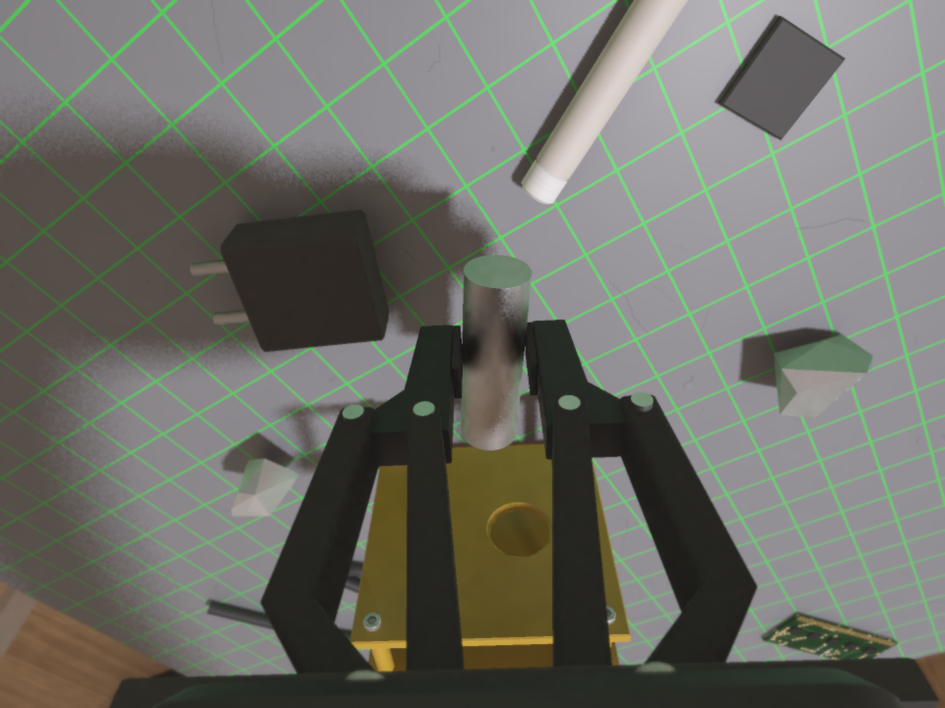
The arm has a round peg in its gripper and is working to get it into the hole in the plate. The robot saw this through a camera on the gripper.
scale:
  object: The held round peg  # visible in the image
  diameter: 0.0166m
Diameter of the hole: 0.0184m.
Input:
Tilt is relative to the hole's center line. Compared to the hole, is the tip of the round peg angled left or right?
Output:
Left.
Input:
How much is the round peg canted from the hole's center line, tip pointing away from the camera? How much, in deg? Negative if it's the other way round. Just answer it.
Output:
0
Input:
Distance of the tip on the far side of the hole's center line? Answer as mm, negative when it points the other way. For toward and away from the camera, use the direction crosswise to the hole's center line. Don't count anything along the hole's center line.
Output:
12
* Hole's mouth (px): [519, 528]
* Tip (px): [488, 429]
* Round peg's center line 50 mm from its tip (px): [497, 282]
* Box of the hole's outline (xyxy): [489, 504, 549, 554]
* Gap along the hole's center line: 31 mm
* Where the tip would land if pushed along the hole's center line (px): [492, 497]
